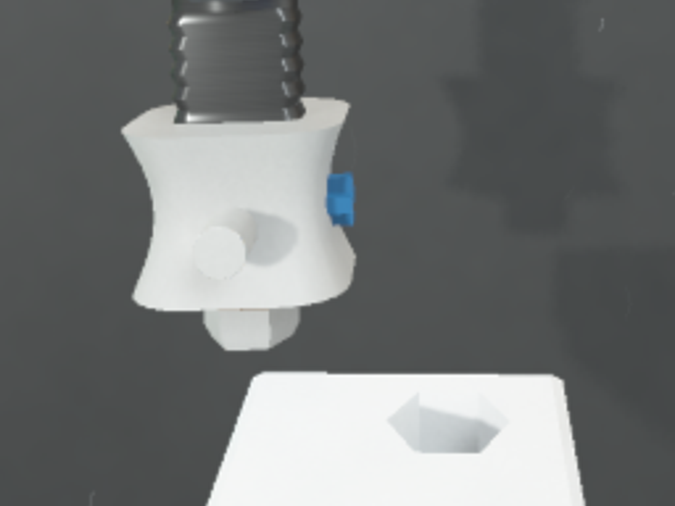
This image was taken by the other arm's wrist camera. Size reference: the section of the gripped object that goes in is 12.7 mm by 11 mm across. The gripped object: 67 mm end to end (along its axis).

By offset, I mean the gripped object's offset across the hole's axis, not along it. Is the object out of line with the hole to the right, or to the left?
left

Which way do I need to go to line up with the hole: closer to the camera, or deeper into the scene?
Closer to the camera.

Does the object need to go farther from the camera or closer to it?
Closer to the camera, by 20 mm.

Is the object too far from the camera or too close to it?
Too far from the camera, by 20 mm.

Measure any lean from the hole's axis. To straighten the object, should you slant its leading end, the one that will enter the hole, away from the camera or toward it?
away

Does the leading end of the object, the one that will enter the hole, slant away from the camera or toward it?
toward

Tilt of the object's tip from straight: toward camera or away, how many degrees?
Toward, 6°
